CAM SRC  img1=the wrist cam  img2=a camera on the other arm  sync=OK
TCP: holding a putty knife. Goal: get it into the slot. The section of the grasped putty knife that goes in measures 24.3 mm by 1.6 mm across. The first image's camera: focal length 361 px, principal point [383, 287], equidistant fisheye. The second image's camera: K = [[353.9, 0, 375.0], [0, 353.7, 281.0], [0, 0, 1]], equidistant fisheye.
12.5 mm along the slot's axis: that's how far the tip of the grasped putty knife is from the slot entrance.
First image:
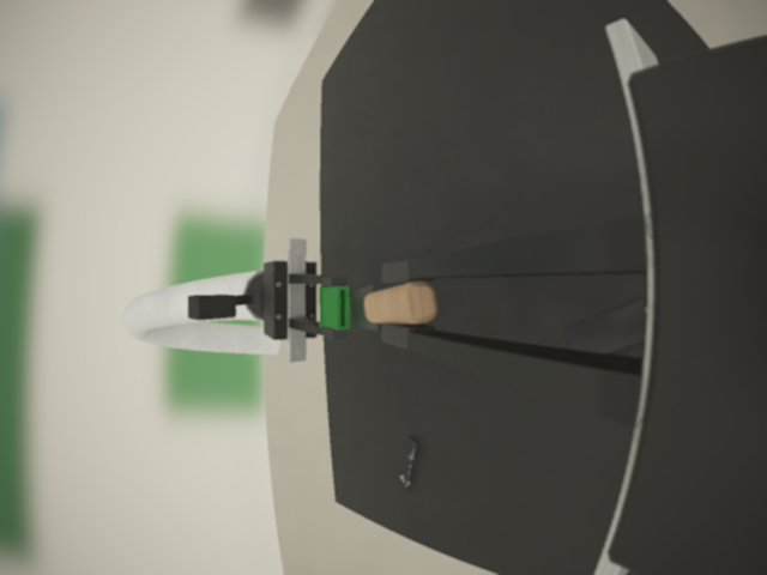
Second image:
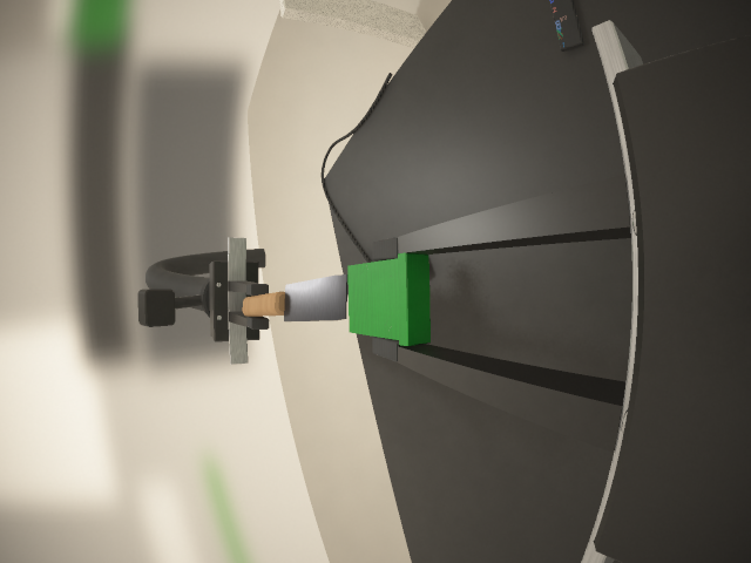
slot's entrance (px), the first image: [343, 308]
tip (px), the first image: [351, 310]
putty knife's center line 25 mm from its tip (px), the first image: [359, 309]
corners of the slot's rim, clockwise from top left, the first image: [340, 290], [345, 290], [346, 326], [341, 326]
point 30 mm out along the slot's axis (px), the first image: [358, 309]
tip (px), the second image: [346, 296]
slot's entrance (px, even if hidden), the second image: [356, 298]
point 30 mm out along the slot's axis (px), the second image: [328, 298]
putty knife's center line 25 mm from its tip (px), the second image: [319, 299]
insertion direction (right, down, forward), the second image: [0.57, -0.04, -0.82]
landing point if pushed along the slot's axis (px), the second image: [359, 296]
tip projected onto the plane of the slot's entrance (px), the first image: [345, 309]

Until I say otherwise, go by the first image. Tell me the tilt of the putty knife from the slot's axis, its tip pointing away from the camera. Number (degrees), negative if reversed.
+9

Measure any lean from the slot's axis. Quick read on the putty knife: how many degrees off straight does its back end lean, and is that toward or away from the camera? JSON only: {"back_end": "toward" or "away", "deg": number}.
{"back_end": "toward", "deg": 9}

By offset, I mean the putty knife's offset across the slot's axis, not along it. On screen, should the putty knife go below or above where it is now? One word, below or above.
above

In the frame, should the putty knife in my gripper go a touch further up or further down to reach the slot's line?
up

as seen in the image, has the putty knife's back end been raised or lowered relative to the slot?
it's been raised.

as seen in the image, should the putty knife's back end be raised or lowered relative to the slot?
it should be lowered.

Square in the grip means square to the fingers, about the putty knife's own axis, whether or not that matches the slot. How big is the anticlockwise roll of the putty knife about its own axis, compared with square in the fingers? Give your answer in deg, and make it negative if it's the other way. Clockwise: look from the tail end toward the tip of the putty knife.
+7

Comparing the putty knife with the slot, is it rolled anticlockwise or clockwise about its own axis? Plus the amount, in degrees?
6° anticlockwise

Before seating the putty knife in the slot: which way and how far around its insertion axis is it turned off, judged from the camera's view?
counterclockwise 6°

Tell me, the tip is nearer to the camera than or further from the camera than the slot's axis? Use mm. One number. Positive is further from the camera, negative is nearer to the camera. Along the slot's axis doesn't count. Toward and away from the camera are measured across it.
+1.9

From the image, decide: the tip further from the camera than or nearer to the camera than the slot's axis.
further

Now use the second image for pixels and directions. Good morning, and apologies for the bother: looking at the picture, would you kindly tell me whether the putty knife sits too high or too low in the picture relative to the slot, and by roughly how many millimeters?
Too high, by 1.1 mm
